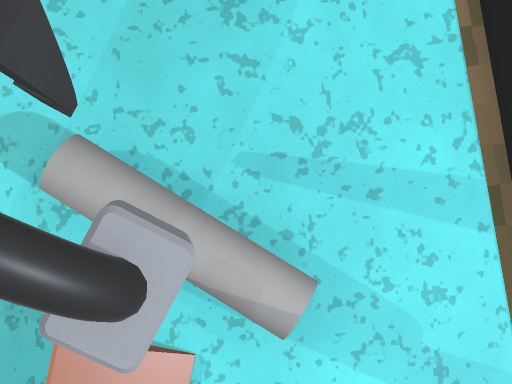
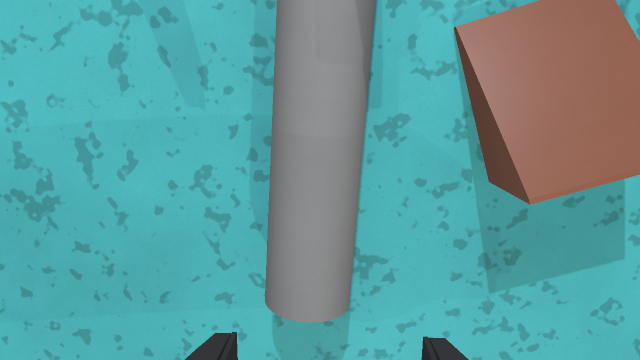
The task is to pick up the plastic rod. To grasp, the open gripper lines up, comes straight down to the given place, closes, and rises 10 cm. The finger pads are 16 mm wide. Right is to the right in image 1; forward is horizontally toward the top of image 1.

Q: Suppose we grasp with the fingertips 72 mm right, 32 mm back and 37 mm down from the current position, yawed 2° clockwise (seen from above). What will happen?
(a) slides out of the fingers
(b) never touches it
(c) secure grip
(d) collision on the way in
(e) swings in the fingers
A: c
